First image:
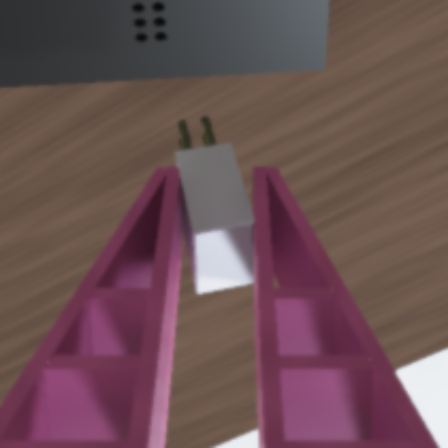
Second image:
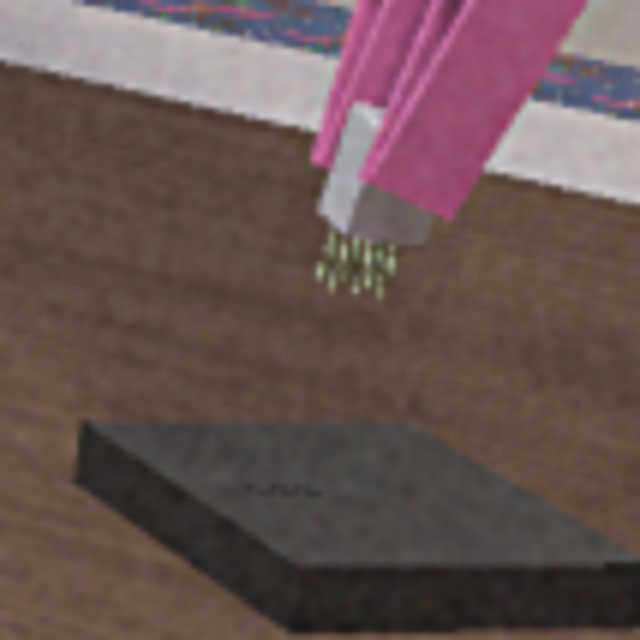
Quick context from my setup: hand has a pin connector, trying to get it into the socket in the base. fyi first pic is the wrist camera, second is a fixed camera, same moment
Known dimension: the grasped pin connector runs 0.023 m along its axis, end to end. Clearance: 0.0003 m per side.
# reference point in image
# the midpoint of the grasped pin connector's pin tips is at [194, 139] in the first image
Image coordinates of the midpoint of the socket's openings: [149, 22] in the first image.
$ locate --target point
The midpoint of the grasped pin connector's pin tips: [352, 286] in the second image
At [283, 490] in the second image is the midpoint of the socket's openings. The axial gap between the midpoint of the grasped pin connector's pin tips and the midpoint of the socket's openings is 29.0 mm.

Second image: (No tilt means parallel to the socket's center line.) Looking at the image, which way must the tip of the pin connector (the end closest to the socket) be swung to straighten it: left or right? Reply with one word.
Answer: right

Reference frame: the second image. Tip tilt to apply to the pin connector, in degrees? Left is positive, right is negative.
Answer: -10°

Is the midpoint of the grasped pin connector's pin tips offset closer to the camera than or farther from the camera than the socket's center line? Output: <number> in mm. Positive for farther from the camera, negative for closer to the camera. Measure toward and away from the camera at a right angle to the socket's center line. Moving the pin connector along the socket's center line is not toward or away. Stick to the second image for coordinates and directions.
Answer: -5.5

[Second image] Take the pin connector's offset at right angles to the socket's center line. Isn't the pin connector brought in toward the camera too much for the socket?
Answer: Yes

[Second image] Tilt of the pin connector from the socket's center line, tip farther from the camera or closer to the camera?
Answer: farther

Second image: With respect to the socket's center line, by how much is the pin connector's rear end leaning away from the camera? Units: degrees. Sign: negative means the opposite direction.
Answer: -5
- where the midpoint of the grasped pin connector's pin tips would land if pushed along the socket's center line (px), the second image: [321, 506]
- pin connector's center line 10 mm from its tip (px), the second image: [375, 214]
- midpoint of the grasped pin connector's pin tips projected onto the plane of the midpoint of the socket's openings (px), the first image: [190, 13]
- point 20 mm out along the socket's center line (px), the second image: [304, 339]

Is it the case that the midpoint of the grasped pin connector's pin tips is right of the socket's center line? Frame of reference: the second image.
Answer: yes

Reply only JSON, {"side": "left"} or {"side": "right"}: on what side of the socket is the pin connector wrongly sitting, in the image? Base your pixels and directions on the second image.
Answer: {"side": "right"}
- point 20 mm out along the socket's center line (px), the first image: [147, 106]
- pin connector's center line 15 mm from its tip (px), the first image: [213, 214]

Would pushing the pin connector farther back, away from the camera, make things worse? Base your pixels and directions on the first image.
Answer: No

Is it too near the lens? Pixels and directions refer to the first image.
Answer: Yes
